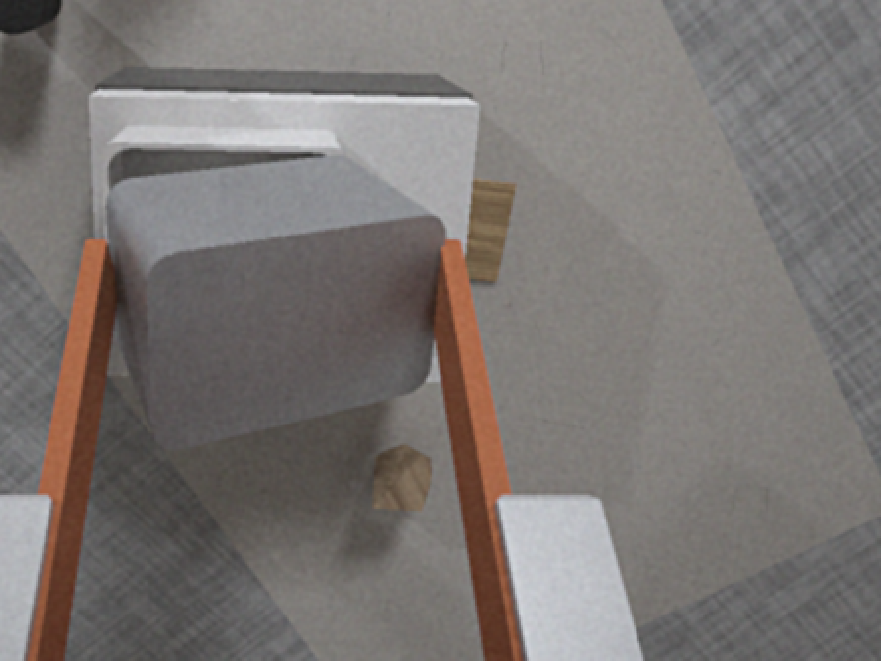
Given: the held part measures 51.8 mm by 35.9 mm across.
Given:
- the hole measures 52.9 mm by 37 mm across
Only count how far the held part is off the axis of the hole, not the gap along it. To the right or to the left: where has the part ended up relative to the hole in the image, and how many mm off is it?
To the right, 4 mm
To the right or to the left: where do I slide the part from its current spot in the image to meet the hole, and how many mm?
To the left, 4 mm
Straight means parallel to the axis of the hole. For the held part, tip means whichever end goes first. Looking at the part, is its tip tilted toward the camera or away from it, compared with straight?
toward
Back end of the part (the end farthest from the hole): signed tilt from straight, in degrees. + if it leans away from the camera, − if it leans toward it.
3.1°
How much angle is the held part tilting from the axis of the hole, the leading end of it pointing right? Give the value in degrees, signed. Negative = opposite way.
-22.6
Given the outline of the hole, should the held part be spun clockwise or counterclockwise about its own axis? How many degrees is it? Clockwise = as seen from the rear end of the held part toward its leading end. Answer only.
1.3° clockwise
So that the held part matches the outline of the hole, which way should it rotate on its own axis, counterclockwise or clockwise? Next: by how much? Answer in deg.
1.3° clockwise
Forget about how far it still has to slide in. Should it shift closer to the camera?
No
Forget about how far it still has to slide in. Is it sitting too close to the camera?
Yes
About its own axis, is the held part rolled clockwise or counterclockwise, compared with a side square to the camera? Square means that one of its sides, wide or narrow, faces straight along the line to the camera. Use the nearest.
Clockwise
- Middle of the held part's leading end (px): (238, 250)
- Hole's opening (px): (222, 228)
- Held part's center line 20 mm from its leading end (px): (276, 297)
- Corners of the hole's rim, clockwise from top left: (107, 148), (339, 153), (331, 303), (112, 298)
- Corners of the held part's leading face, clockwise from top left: (103, 181), (359, 152), (348, 306), (114, 351)
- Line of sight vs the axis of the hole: 18.4°
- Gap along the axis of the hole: 26 mm
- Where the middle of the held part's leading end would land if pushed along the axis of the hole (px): (243, 212)
